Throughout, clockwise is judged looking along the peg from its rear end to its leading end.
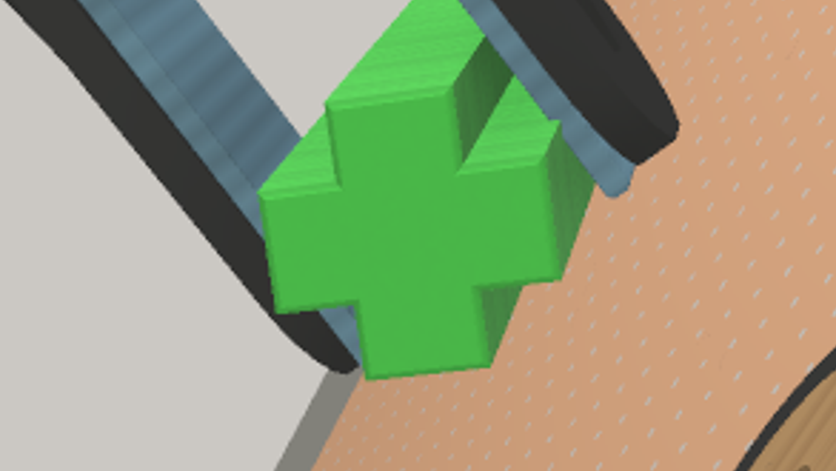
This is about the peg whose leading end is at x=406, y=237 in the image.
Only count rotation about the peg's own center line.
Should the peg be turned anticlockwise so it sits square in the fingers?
no

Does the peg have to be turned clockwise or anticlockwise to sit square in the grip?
clockwise
